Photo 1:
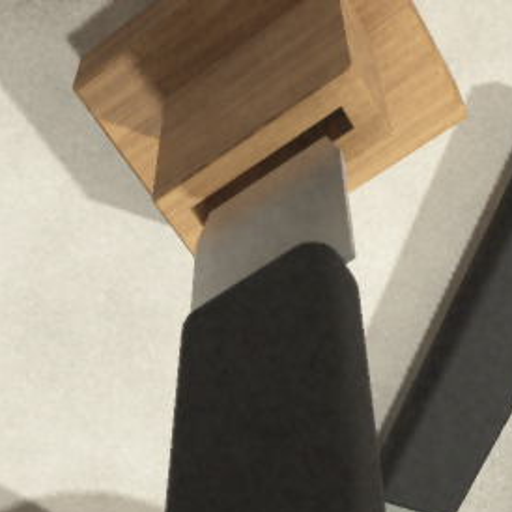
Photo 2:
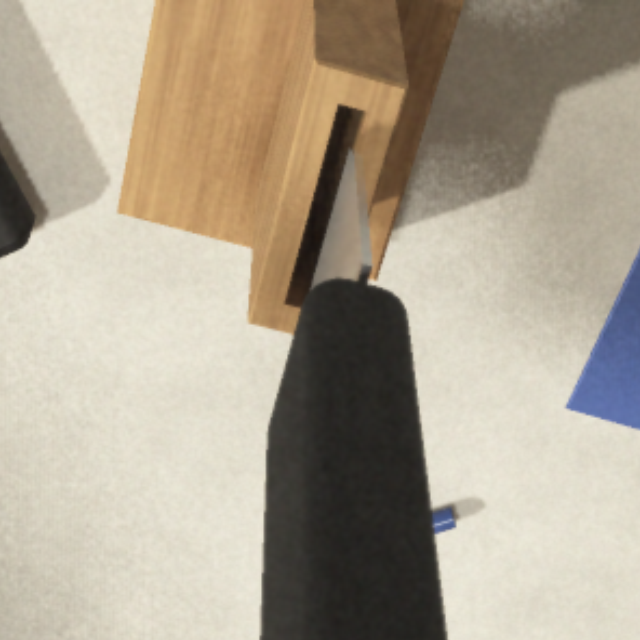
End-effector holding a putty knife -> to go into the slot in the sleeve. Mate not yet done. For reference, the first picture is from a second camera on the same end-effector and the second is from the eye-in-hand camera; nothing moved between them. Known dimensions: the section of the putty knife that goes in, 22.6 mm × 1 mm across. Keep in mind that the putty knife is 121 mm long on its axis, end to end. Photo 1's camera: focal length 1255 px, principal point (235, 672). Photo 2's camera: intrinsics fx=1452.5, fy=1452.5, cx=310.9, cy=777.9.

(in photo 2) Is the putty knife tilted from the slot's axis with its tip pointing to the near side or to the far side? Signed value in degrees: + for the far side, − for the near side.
0.6
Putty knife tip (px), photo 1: (267, 176)
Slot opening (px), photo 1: (270, 169)
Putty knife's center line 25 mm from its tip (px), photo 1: (268, 259)
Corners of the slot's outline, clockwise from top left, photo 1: (189, 208), (341, 106), (354, 127), (203, 228)
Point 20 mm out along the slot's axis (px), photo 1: (272, 231)
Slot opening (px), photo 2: (323, 212)
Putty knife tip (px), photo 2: (329, 227)
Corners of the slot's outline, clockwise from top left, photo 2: (338, 103), (367, 111), (310, 311), (283, 304)
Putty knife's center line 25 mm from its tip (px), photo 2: (333, 319)
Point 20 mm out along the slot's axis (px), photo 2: (325, 283)
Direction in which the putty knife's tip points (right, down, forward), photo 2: [-0.01, -0.67, 0.74]
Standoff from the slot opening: 4.0 mm
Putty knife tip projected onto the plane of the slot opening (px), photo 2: (329, 213)
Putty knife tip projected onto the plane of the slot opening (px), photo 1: (267, 164)
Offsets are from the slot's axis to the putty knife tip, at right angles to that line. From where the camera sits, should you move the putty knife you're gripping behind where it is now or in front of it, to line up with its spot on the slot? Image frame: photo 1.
Behind
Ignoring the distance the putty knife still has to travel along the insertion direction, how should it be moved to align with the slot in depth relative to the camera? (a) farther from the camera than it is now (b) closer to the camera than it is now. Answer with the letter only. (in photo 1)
a
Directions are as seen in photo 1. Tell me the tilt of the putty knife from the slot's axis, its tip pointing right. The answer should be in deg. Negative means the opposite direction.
0.5
